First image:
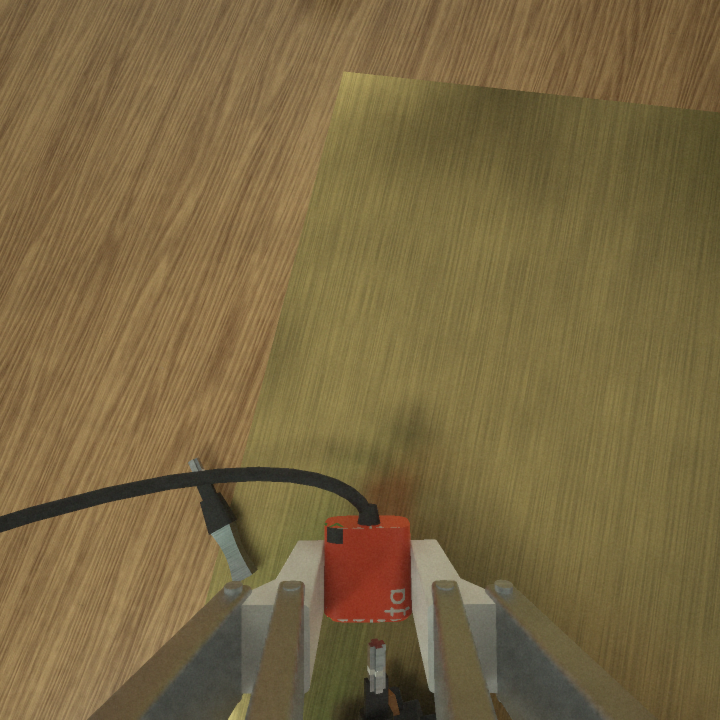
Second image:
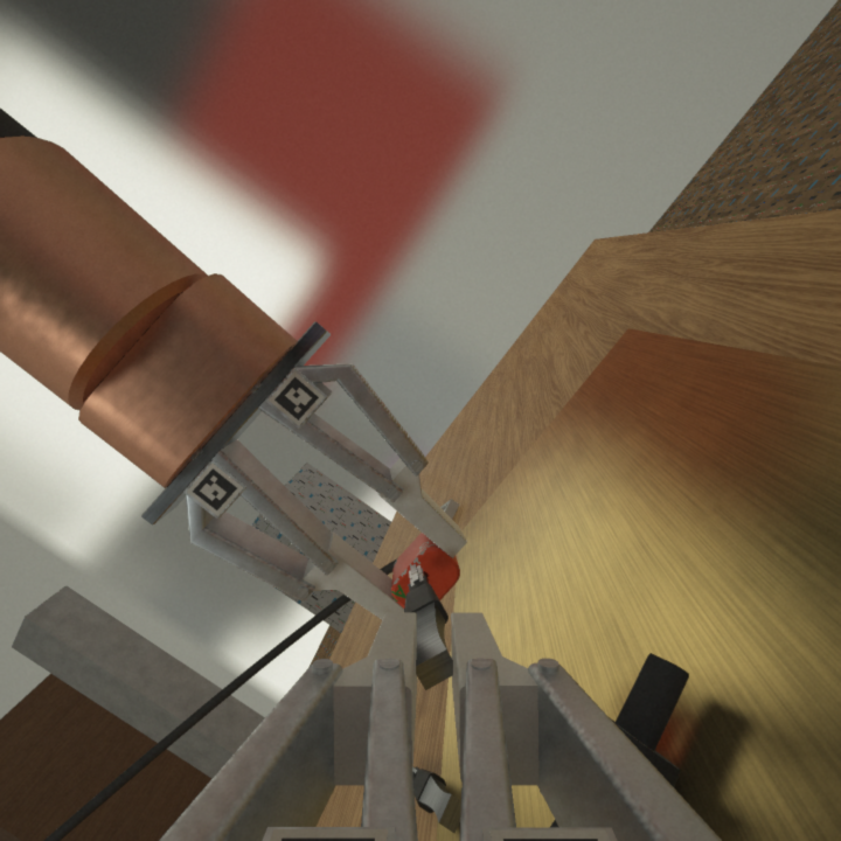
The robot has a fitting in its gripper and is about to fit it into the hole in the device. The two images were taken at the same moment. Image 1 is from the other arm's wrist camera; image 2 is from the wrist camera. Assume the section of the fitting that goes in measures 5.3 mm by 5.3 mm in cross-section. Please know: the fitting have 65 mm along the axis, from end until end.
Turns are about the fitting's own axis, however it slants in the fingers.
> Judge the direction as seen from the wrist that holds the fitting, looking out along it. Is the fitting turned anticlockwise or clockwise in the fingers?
anticlockwise

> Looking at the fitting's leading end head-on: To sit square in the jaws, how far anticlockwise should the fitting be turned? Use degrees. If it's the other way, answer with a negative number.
27.2
